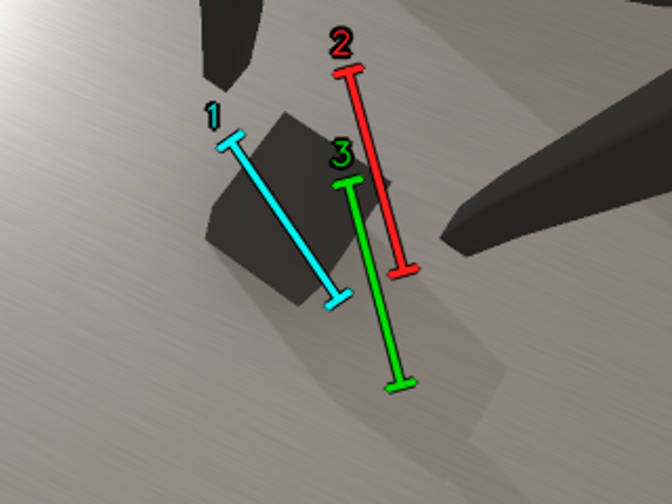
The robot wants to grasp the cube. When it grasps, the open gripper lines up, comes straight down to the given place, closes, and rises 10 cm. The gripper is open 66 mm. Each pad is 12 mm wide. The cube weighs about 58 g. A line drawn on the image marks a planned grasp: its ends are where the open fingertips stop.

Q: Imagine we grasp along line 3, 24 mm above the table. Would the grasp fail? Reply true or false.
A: true
